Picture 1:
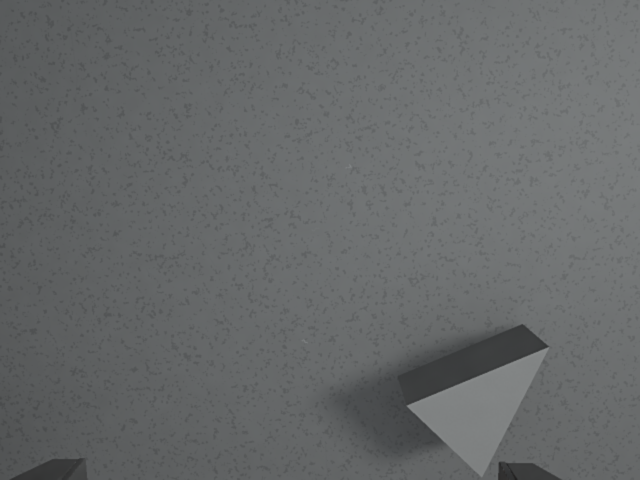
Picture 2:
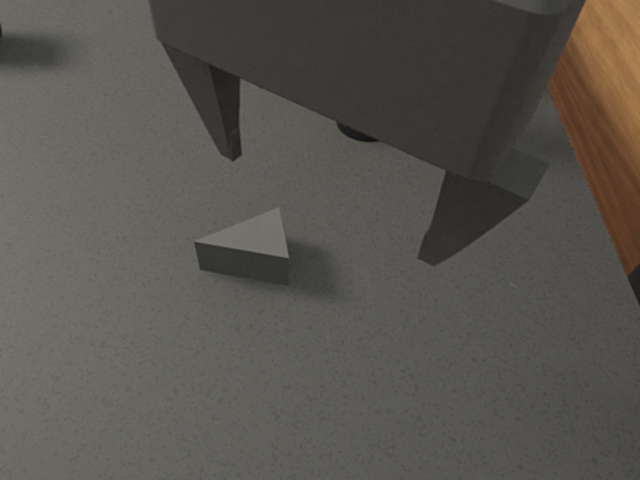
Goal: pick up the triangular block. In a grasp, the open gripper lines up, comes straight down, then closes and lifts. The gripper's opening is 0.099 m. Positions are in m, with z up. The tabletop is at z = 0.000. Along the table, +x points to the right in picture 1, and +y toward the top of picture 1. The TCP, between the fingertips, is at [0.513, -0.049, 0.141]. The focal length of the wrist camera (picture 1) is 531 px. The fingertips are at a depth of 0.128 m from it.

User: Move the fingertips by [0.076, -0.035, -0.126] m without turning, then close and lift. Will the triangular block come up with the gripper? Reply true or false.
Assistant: true

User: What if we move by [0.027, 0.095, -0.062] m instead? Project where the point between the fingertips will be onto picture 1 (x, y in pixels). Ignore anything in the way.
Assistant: [385, 97]

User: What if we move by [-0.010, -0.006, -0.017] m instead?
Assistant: [259, 458]

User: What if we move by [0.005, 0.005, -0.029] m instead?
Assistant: [314, 399]

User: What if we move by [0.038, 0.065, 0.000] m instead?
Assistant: [461, 201]
